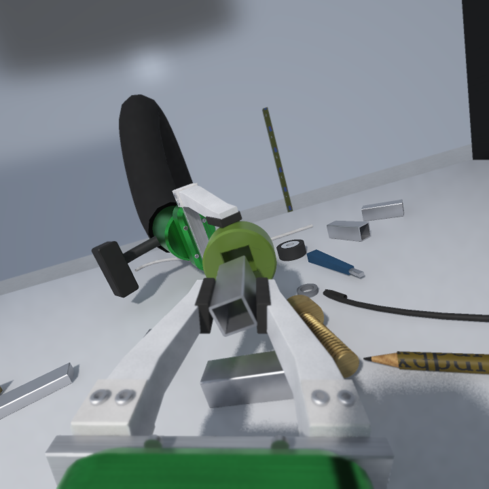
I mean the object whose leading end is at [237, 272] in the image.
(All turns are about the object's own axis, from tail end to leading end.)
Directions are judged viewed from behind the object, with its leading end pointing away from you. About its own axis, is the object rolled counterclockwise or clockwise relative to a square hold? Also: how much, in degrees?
23° counterclockwise
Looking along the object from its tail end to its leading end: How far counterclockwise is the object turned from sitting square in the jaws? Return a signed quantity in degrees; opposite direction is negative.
23
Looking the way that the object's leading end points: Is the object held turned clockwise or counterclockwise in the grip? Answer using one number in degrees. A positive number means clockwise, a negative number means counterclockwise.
-23
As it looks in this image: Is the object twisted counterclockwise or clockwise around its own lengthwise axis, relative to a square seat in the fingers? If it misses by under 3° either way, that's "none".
Counterclockwise
